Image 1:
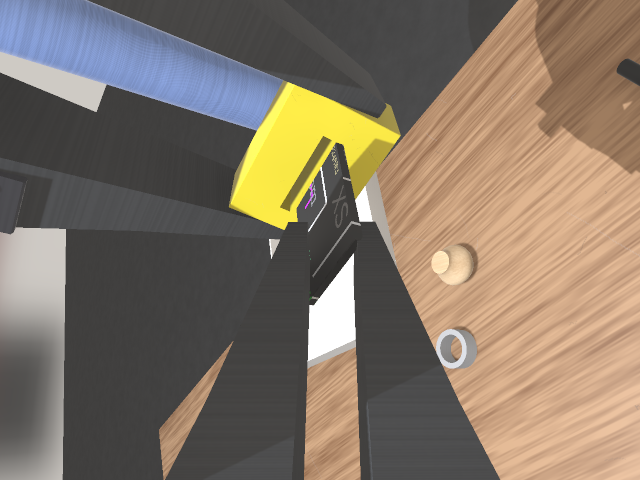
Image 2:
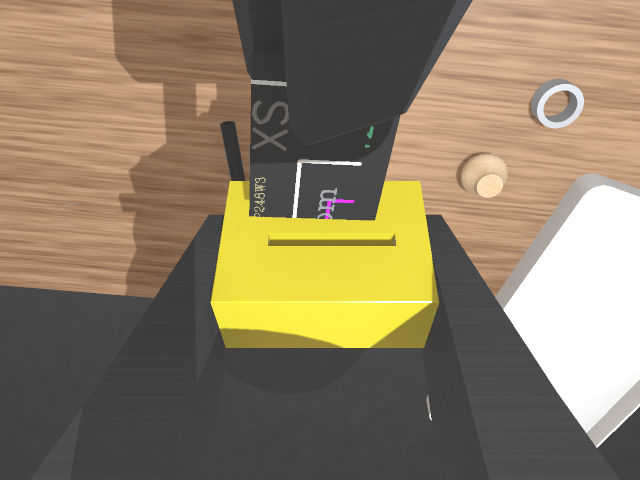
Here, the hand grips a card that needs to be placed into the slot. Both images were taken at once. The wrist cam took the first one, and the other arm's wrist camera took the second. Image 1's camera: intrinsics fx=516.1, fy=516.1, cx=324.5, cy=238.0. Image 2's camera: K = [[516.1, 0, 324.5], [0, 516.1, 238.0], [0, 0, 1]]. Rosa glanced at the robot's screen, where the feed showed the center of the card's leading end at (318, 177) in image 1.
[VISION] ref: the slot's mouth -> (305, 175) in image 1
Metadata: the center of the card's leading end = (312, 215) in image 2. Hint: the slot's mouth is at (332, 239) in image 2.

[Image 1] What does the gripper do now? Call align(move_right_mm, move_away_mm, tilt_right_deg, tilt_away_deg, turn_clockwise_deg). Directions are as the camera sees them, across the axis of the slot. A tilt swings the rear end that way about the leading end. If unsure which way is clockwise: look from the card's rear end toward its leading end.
align(-3.4, 2.4, -4, -10, 4)
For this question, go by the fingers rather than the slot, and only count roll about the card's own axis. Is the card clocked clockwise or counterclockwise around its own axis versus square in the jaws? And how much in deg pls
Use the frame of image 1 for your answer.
clockwise, 26.7°
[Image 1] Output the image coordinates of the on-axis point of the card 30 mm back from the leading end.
(331, 267)
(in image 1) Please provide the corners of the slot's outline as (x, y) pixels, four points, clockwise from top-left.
(323, 135), (333, 141), (289, 211), (279, 207)
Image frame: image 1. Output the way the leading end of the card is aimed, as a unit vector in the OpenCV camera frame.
[-0.11, -0.74, 0.67]
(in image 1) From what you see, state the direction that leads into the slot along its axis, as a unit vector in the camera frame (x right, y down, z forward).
[-0.04, -0.62, 0.78]
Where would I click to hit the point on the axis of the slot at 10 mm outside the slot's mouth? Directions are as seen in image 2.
(332, 205)
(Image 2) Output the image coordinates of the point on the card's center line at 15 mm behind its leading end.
(321, 150)
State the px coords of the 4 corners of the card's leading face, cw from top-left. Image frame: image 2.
(249, 209), (373, 214), (374, 221), (249, 217)
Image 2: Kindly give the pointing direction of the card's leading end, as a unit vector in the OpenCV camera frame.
[-0.11, 0.71, 0.69]
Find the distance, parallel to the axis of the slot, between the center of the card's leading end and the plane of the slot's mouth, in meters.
0.0052 m
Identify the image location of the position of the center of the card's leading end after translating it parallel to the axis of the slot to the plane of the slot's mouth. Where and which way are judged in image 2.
(313, 232)
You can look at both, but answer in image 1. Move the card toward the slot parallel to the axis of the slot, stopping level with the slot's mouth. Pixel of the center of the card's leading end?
(318, 167)
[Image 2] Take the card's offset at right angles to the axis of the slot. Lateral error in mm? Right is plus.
-3.7 mm
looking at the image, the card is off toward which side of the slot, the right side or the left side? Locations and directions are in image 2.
the left side
